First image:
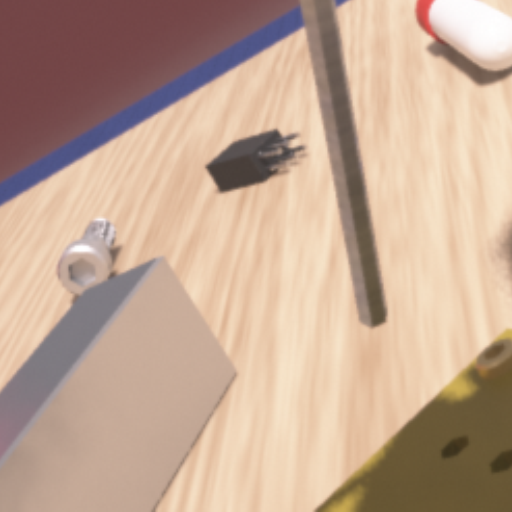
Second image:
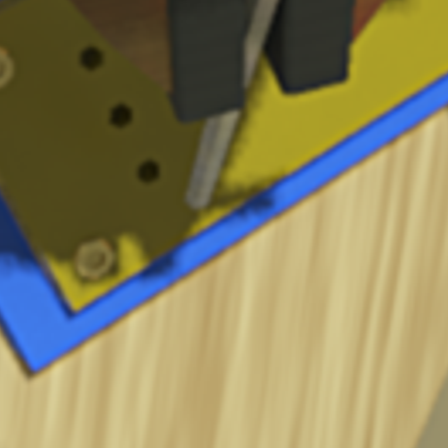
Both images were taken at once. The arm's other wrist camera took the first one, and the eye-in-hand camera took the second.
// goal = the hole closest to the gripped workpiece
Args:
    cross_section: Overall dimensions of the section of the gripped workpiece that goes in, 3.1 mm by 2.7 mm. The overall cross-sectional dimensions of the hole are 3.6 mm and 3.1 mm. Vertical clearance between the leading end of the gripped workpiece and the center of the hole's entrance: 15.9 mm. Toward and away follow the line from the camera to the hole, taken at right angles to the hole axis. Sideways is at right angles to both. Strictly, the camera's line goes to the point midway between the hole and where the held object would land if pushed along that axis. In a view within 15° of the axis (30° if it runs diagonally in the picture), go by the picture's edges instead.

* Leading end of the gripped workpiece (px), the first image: (373, 317)
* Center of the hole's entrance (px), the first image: (454, 447)
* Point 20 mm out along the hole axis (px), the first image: (352, 283)
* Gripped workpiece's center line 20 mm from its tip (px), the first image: (347, 170)
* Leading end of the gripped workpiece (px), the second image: (197, 197)
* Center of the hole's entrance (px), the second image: (148, 171)
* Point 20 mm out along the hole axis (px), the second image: (211, 204)
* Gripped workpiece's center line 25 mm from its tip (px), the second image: (214, 140)
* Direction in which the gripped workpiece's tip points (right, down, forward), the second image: [-0.10, 0.31, 0.94]
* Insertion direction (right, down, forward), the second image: [-0.43, -0.15, 0.89]
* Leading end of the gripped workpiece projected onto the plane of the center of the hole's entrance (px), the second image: (148, 171)
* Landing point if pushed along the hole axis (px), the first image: (454, 447)

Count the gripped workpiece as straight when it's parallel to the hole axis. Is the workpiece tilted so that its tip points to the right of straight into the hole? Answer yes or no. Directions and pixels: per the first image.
no

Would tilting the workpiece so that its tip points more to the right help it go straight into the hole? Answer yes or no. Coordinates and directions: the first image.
yes

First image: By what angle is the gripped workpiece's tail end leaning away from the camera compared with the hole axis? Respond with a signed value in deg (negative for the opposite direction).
-30.2

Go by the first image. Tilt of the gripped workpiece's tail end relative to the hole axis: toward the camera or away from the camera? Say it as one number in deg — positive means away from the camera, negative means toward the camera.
-30.2

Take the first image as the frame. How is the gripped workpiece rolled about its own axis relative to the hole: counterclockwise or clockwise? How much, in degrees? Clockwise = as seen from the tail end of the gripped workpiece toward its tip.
Hard to tell from this view: somewhere between 43.0 deg clockwise and 12.0 deg clockwise. I'd look again from closer, or from another side.

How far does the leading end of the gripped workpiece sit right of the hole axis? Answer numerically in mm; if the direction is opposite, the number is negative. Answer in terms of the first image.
0.0

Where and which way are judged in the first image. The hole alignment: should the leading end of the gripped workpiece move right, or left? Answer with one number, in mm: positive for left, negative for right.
0.0

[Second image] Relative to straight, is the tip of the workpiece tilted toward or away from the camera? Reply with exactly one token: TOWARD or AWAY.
AWAY
